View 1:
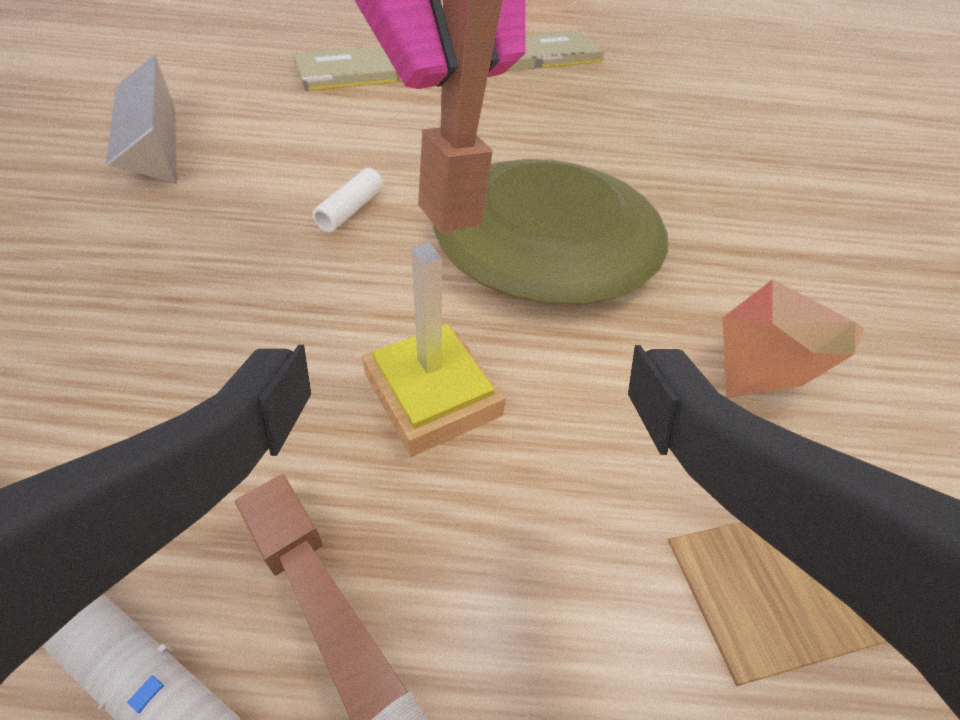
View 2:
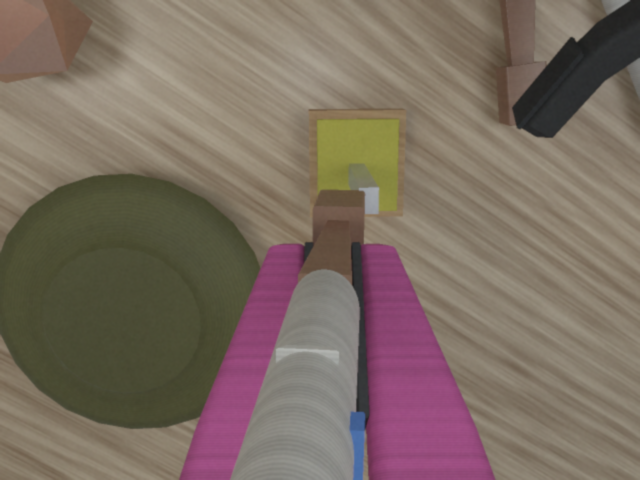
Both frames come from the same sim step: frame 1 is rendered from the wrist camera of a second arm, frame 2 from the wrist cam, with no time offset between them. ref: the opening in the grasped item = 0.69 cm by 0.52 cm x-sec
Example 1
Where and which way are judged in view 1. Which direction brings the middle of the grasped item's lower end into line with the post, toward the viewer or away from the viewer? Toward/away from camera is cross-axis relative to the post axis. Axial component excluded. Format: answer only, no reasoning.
toward
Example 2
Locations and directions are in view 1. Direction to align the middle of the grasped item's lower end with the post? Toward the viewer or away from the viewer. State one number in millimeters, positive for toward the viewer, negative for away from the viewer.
5
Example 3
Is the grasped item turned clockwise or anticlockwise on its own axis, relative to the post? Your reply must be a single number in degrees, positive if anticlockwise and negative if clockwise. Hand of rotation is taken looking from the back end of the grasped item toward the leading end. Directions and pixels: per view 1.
-1
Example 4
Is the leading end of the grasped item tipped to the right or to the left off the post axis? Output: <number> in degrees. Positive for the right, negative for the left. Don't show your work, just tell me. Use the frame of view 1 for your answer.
-5
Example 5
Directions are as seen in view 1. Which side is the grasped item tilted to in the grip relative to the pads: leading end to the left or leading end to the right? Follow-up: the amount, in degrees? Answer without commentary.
left, 5°
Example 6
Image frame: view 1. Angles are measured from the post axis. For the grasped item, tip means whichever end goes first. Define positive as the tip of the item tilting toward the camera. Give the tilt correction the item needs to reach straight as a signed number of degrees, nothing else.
-3
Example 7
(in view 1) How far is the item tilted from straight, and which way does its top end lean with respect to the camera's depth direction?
3 degrees, top end away from the camera
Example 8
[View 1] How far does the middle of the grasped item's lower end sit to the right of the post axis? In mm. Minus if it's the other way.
5
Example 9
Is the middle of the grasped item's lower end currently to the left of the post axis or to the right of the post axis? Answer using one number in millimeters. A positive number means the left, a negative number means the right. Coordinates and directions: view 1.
-5
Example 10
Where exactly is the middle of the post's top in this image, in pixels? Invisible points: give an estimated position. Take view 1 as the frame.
[426, 253]
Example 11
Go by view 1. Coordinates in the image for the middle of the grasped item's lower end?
[449, 215]
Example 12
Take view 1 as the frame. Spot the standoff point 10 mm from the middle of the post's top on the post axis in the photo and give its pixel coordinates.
[425, 215]
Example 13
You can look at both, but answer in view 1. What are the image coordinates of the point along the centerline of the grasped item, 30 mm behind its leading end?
[464, 71]
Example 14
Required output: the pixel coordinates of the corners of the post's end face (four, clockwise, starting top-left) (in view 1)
[410, 247], [429, 242], [442, 258], [423, 264]
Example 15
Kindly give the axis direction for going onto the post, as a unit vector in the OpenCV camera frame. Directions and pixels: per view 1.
[-0.05, 0.65, 0.76]
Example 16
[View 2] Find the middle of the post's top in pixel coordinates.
[368, 200]
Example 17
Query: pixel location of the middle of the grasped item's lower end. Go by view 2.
[341, 215]
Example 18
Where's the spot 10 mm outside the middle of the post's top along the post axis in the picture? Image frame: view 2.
[373, 210]
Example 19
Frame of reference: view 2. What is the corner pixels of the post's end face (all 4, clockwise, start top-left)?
[359, 187], [378, 187], [378, 213], [358, 214]
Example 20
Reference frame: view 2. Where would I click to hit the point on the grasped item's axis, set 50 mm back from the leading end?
[327, 296]
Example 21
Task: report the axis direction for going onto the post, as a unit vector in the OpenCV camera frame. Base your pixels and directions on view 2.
[-0.02, -0.27, 0.96]
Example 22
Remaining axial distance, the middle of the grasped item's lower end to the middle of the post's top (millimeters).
7 mm
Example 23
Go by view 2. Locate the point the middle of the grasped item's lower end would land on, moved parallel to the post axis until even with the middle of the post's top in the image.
[340, 208]
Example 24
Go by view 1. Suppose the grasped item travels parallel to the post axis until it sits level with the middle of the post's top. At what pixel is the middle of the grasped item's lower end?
[449, 240]
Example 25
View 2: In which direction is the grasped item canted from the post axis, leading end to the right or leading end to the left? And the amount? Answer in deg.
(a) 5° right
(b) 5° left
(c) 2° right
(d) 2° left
a
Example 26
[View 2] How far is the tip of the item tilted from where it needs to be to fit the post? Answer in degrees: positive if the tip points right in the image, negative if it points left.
+5°
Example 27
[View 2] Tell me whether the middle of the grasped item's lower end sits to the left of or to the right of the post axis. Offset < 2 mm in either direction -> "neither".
left
